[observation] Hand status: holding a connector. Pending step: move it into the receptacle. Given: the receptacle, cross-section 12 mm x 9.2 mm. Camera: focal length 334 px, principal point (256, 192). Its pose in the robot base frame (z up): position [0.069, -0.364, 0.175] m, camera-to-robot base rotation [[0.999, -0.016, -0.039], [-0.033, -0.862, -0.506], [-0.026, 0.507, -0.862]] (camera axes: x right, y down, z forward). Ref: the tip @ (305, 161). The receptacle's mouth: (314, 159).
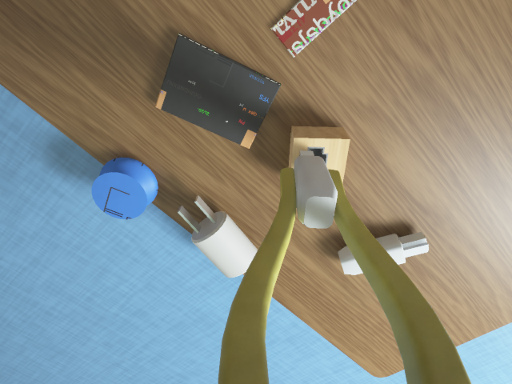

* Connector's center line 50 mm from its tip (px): (318, 208)
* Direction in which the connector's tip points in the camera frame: [0.03, -0.44, 0.90]
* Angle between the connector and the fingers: 14 degrees
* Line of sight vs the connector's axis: 22 degrees
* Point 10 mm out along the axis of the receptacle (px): (317, 167)
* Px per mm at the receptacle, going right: 2.0
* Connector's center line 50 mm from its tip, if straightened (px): (318, 217)
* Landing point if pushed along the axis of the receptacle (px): (304, 160)
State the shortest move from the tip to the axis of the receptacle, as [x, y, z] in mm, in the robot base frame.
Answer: [5.2, 0.5, 0.0]
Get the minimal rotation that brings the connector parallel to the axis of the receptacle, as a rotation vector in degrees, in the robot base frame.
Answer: [5, 0, 0]
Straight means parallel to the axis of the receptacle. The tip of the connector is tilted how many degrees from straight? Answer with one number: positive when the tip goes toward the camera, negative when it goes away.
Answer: -4°
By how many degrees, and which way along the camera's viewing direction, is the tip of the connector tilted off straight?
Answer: 4° away from the camera
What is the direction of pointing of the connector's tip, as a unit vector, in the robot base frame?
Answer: [0.00, -0.08, -1.00]
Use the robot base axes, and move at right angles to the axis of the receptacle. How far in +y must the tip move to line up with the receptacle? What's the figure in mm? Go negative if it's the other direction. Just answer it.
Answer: 0.5
